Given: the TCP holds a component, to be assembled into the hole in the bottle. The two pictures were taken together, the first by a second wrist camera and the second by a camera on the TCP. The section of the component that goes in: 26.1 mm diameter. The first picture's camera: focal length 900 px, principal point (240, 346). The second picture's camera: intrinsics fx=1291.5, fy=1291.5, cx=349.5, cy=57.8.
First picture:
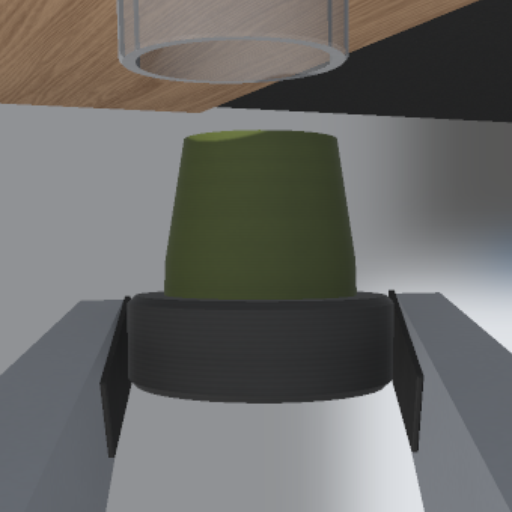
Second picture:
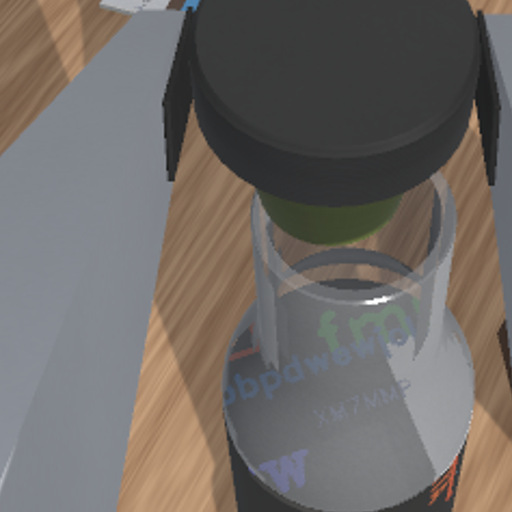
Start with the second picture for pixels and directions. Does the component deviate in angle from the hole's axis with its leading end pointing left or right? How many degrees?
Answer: Left, 1°

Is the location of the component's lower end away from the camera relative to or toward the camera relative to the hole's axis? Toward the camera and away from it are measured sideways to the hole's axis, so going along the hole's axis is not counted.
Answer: Toward

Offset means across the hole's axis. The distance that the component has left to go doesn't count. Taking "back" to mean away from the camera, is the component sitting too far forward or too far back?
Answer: too far forward

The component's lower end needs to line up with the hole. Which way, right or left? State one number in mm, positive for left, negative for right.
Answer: -3.5

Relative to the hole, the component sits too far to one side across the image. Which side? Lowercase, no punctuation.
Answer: left
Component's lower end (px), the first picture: (260, 140)
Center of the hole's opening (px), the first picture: (233, 62)
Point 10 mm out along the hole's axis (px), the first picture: (235, 137)
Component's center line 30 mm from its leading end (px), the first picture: (260, 359)
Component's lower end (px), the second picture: (330, 183)
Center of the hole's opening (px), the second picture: (353, 211)
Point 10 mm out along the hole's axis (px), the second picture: (354, 174)
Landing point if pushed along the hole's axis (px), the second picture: (330, 223)
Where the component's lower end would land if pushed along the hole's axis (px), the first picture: (259, 58)

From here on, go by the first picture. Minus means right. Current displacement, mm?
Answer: -3.5 mm

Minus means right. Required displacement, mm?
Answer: 3.5 mm
